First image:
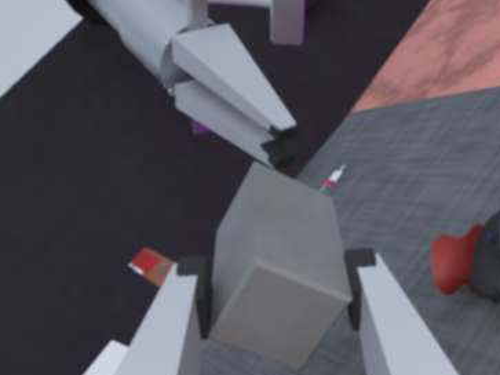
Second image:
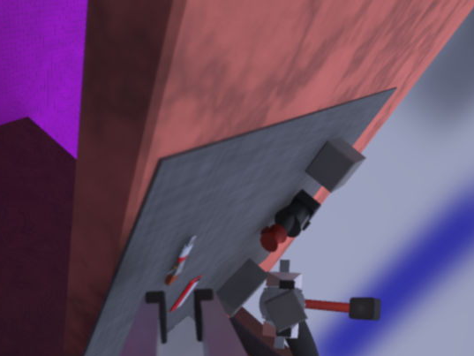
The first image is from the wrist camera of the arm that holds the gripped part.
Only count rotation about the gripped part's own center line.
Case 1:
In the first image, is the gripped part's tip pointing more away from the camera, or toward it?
Away
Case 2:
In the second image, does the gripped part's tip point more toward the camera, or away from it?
Toward
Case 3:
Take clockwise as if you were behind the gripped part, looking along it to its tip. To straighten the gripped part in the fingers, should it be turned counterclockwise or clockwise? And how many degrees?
Counterclockwise, 30 degrees
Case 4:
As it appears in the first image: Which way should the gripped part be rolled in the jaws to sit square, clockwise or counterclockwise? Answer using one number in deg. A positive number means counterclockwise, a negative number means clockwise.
30
